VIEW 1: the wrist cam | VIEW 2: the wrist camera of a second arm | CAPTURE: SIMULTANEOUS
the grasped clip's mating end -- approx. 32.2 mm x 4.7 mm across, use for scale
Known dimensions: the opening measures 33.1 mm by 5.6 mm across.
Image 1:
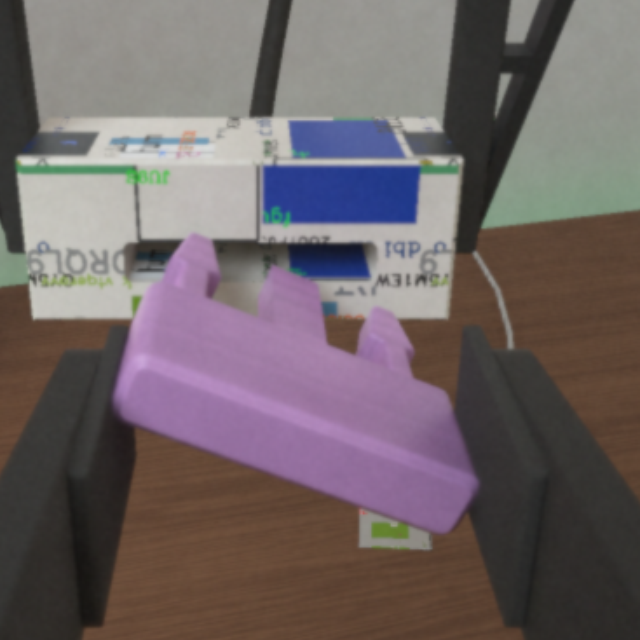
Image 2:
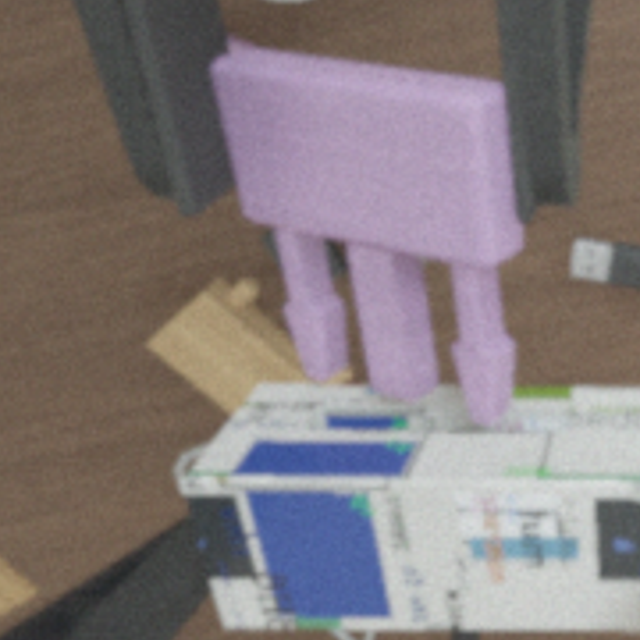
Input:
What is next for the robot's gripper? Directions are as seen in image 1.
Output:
Roll the grasped clip 23.1 degrees counterclockwise, as seen from its back end. Move the grasped clip 4.7 mm left and 2.8 mm towards the camera. Then slide it straight in.
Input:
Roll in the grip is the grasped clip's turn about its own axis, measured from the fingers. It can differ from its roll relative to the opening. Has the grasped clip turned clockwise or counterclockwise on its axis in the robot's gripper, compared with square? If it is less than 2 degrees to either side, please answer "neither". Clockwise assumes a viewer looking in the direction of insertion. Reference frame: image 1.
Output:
clockwise
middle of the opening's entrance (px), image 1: [250, 262]
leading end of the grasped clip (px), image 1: [287, 288]
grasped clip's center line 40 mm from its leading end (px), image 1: [299, 450]
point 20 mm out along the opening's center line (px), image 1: [249, 326]
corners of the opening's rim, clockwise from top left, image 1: [122, 242], [378, 242], [375, 282], [125, 282]
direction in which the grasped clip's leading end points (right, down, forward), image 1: [0.00, -0.45, 0.89]
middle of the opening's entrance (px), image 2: [441, 418]
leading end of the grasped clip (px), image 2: [406, 391]
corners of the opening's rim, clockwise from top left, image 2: [318, 405], [574, 408], [568, 432], [302, 429]
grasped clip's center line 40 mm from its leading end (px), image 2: [355, 77]
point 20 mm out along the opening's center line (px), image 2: [420, 275]
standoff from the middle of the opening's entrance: 2.4 mm
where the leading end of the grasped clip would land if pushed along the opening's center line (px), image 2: [409, 406]
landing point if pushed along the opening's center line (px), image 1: [287, 281]
